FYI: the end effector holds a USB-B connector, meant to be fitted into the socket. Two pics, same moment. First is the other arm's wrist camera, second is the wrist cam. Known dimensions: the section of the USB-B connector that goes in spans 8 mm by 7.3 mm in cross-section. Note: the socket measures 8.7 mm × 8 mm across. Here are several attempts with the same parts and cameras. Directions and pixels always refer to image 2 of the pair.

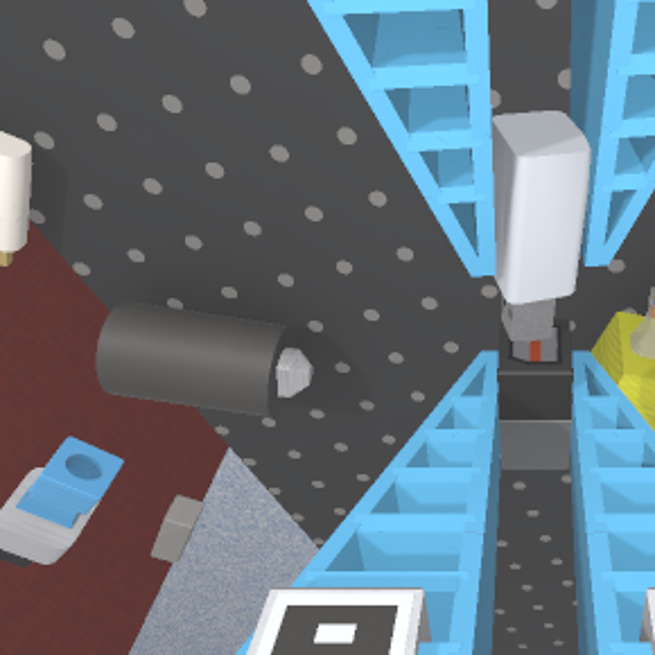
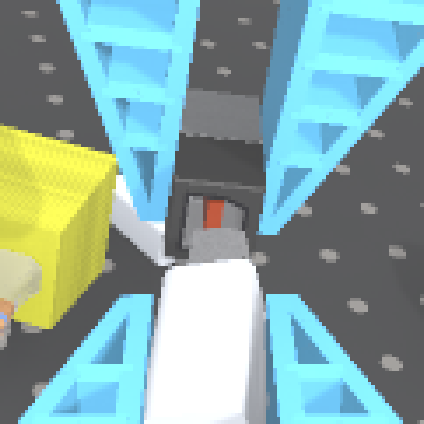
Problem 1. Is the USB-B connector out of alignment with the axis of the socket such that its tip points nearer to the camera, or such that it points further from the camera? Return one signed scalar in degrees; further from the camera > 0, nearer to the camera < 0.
-1
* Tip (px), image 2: (223, 248)
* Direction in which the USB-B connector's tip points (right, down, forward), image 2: [0.07, -0.53, 0.85]

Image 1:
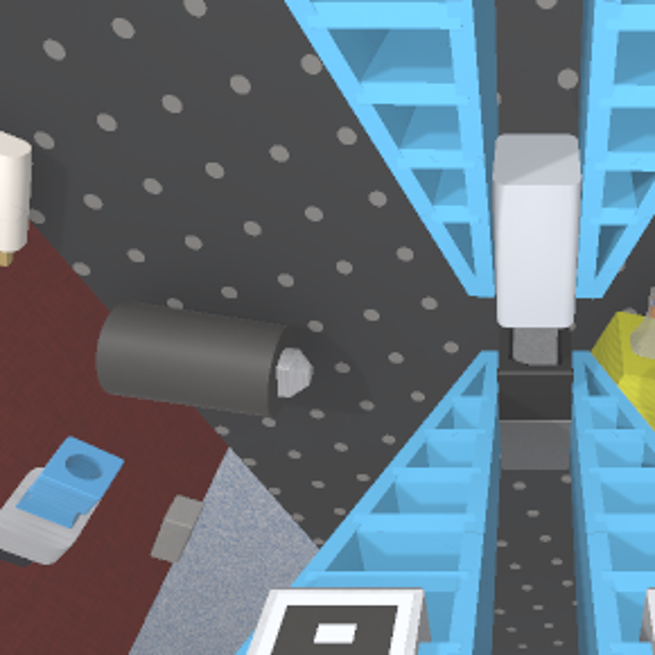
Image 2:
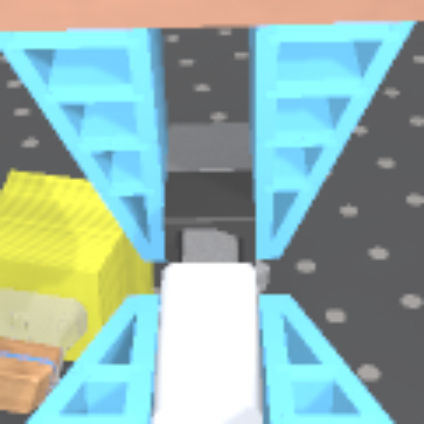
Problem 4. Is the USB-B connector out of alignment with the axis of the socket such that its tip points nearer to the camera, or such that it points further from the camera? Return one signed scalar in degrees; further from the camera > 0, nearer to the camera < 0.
1
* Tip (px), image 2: (210, 251)
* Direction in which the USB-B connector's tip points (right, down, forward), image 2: [0.00, -0.50, 0.86]

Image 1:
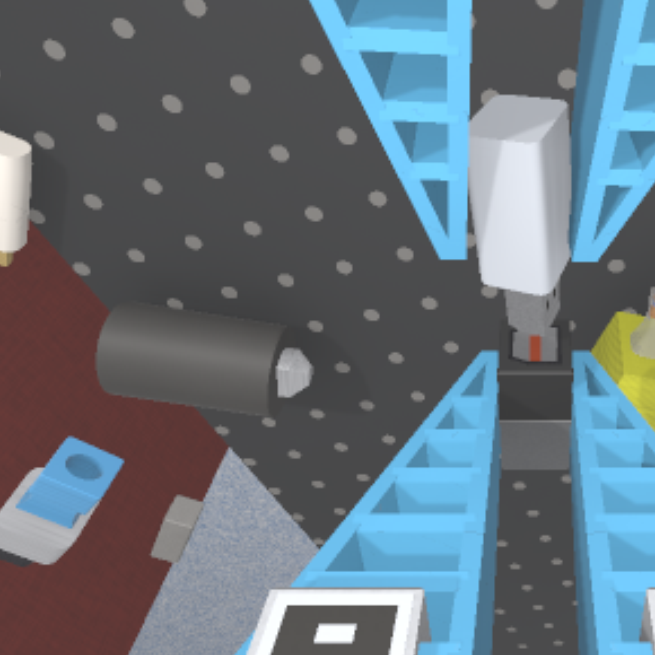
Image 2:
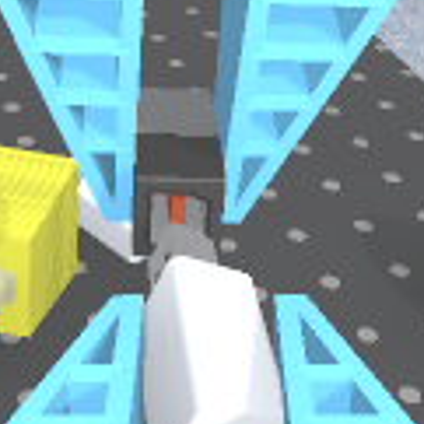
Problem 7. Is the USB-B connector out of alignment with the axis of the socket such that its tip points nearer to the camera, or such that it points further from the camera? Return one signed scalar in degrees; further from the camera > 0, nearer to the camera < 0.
-1
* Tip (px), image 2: (181, 248)
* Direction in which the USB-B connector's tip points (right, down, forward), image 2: [-0.15, -0.53, 0.83]

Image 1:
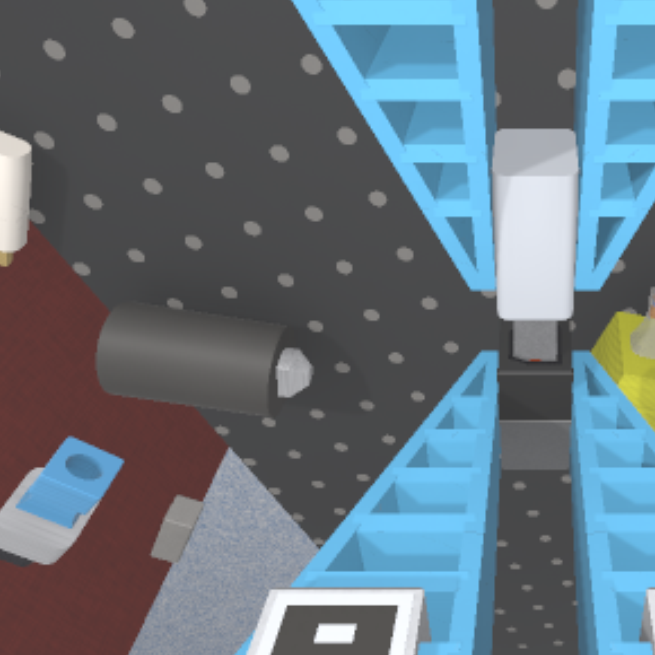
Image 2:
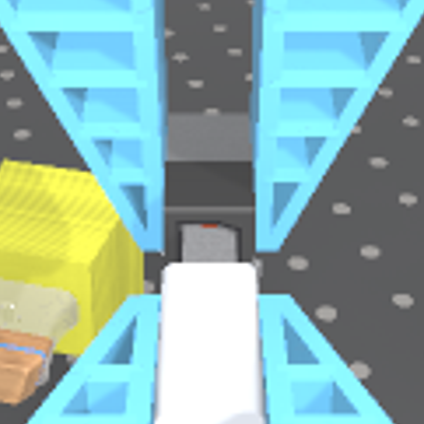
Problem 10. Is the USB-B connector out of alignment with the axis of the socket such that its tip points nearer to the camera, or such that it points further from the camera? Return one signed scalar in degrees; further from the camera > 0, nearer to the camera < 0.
0
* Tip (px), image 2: (209, 249)
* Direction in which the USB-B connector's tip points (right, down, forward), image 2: [-0.01, -0.52, 0.85]

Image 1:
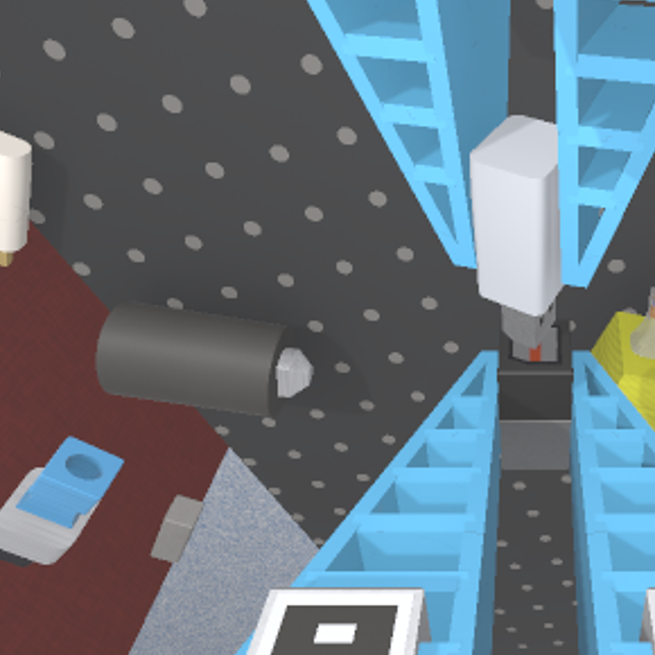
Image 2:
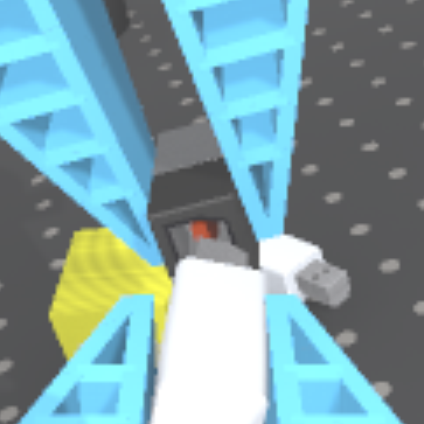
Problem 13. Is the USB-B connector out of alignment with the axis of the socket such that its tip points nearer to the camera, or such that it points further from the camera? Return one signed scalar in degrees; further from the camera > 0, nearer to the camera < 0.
4
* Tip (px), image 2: (218, 264)
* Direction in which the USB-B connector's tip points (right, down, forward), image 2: [0.04, -0.39, 0.92]

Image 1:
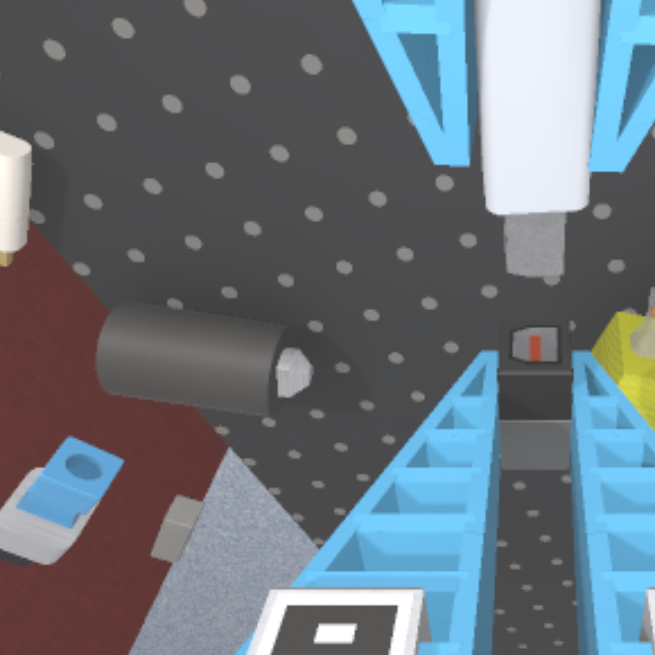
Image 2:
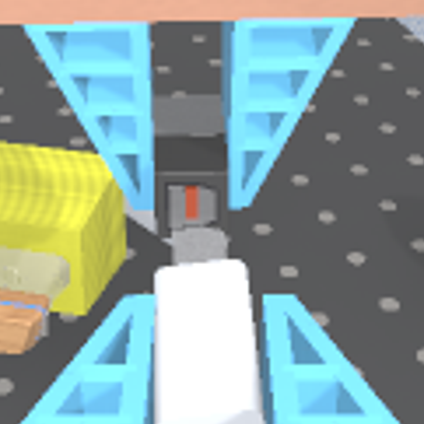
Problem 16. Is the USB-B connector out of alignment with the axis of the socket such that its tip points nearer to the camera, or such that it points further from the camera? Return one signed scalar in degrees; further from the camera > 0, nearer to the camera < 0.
0
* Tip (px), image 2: (201, 248)
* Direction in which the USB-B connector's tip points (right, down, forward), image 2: [-0.05, -0.53, 0.85]
